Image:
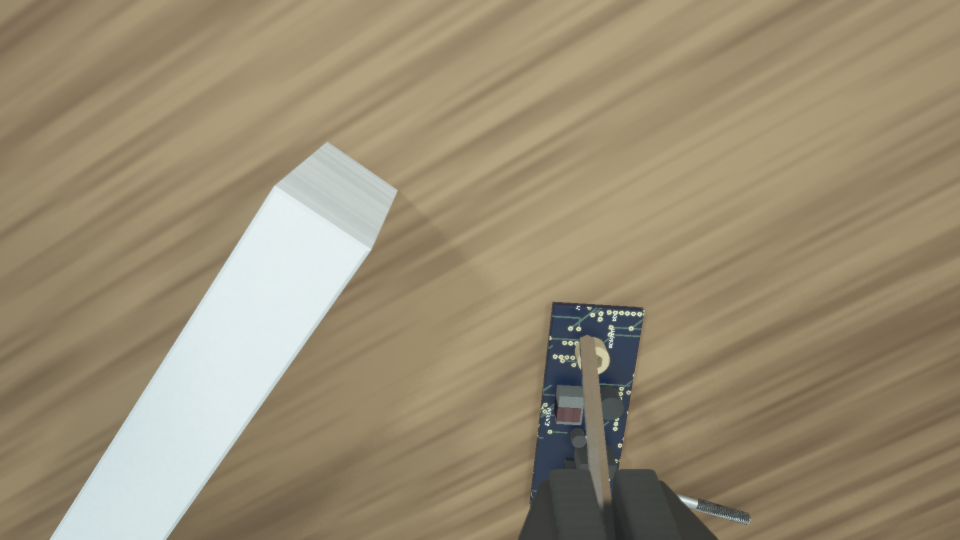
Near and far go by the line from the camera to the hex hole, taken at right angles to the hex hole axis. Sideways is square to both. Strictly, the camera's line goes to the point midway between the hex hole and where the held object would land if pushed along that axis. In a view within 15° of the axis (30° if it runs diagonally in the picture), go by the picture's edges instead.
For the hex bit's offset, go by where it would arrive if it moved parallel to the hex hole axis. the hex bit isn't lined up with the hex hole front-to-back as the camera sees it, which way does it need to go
back, away from the camera
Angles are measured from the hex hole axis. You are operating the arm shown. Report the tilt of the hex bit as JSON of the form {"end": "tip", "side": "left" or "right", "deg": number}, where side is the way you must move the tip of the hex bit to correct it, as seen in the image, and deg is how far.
{"end": "tip", "side": "left", "deg": 8.9}
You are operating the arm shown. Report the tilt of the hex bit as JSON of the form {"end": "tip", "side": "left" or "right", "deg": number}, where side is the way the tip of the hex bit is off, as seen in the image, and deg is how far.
{"end": "tip", "side": "right", "deg": 8.9}
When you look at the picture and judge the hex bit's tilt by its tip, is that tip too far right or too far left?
The tip is too far right.
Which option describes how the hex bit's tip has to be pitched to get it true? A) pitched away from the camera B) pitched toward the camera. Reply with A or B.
A
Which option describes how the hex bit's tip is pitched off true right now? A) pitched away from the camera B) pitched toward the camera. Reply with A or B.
B
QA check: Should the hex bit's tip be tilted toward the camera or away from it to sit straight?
The tip should be tilted 11.5° away from the camera.
